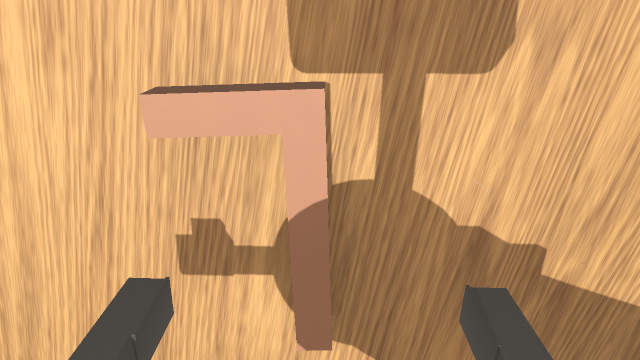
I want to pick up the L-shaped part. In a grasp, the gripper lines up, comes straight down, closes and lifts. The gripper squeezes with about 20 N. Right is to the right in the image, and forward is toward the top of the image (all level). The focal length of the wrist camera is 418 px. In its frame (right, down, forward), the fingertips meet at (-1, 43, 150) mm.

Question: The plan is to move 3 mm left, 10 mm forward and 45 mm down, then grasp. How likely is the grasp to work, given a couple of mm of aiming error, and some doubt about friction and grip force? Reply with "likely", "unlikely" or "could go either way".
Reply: likely
